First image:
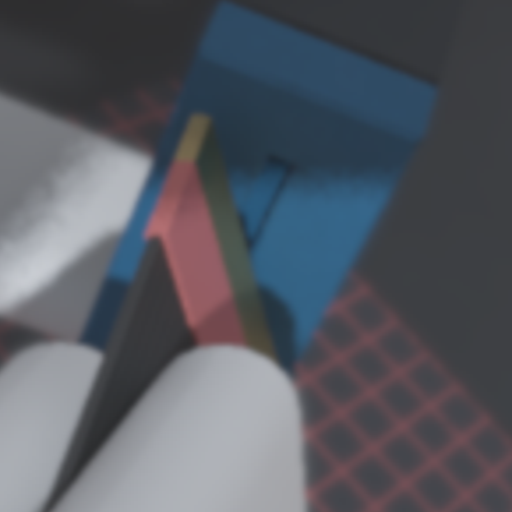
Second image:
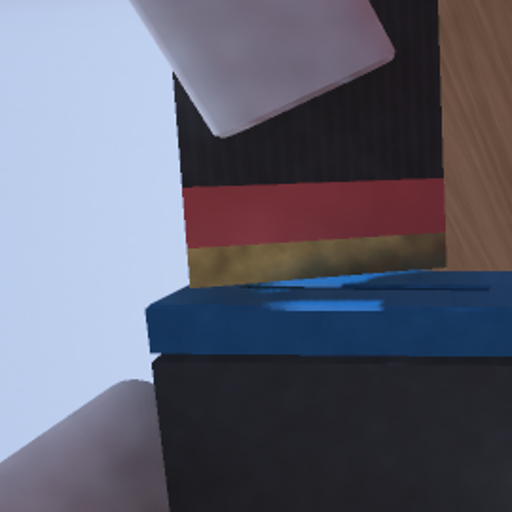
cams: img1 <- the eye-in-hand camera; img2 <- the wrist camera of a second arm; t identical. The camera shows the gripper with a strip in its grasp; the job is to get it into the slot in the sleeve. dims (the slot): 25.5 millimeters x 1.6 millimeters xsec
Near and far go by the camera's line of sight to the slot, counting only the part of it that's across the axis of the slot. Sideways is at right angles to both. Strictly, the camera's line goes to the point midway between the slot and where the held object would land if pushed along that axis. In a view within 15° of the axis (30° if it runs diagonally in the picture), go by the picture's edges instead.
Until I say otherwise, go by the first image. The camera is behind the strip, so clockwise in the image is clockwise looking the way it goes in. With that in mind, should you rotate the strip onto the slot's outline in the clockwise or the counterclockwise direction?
Rotate it in the clockwise direction.
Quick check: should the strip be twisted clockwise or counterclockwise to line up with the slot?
clockwise
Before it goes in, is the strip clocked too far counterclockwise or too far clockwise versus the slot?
counterclockwise
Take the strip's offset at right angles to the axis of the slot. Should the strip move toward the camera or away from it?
away
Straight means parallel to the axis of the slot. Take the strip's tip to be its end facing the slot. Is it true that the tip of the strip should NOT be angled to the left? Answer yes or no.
yes
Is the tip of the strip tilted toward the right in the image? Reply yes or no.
no
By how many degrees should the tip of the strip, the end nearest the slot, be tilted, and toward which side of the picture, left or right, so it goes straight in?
2° to the right
